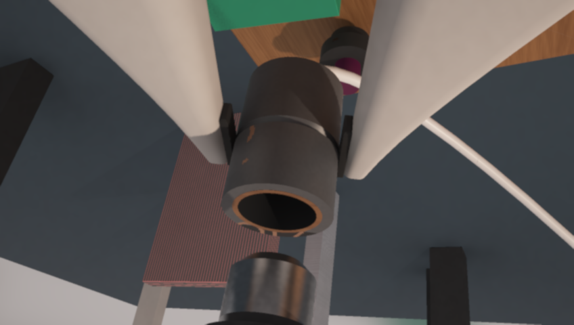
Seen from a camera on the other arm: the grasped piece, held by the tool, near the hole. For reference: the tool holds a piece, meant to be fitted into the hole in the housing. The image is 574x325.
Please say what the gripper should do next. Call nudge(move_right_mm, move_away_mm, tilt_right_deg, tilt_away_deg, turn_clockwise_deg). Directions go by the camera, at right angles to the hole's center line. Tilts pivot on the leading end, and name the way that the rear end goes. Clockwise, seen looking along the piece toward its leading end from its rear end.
nudge(-1.1, 4.5, 0, 3, 0)
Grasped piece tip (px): [274, 265]
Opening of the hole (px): [276, 212]
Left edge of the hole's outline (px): [237, 206]
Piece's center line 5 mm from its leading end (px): [270, 291]
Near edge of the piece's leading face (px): [276, 252]
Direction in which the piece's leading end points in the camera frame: [0.13, -0.80, 0.59]
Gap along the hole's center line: 13.1 mm
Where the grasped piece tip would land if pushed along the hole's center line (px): [283, 203]
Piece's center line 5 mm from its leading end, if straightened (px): [270, 291]
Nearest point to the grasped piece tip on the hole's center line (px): [267, 272]
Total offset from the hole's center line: 4.7 mm
